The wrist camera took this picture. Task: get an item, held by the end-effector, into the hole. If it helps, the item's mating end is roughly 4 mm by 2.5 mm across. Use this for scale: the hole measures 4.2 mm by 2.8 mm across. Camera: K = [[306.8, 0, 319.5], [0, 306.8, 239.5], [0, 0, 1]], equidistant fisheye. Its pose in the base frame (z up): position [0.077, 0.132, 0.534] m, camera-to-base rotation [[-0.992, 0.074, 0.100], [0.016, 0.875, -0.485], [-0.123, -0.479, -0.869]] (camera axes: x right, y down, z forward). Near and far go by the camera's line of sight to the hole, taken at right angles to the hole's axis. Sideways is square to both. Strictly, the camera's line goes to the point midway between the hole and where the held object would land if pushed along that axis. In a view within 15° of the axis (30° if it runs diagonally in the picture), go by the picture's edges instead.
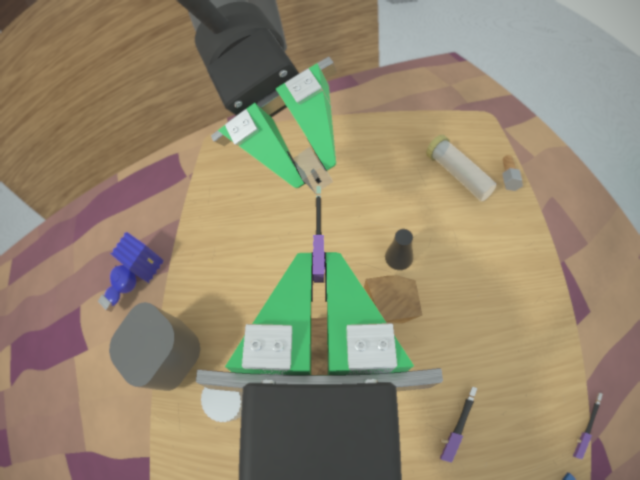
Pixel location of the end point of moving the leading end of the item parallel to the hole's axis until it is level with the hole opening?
[314, 180]
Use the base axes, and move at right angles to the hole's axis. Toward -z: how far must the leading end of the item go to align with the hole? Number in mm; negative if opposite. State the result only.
1.6
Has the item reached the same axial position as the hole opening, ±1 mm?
no
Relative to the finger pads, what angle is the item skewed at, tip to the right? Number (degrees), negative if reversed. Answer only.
0
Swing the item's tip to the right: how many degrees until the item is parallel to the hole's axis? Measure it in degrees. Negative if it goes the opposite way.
-18
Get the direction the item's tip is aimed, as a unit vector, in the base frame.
[0.00, -0.99, -0.12]
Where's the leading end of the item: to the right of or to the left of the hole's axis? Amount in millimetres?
1.8 mm left
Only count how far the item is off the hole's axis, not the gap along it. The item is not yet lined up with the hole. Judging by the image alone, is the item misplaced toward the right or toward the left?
Toward the left
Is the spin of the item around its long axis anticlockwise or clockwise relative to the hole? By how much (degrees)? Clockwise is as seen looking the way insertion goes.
Unclear from this view: somewhere between 60° clockwise and 14° clockwise. I'd look again from closer, or from another side.
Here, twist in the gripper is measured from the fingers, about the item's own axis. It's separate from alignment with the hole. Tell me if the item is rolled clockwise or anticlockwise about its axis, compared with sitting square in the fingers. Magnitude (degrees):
Unclear from this view: somewhere between 38° clockwise and 8° anticlockwise. A closer look or another angle would help.
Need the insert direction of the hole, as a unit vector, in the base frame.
[0.31, -0.93, -0.17]
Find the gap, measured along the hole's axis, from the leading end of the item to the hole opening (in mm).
8.2
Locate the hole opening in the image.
[318, 180]
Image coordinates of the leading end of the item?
[318, 188]
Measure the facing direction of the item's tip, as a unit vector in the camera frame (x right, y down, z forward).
[-0.01, -0.81, 0.59]
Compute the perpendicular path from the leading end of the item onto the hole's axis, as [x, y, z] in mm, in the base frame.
[-2.1, -0.4, -1.6]
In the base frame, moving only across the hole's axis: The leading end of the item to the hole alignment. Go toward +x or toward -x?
-x
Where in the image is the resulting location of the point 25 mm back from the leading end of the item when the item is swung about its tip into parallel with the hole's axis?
[333, 217]
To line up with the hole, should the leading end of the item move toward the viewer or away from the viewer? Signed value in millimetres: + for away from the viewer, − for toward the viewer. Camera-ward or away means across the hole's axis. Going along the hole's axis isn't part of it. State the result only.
1.9
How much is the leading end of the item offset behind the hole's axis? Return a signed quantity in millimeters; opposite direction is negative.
-1.9
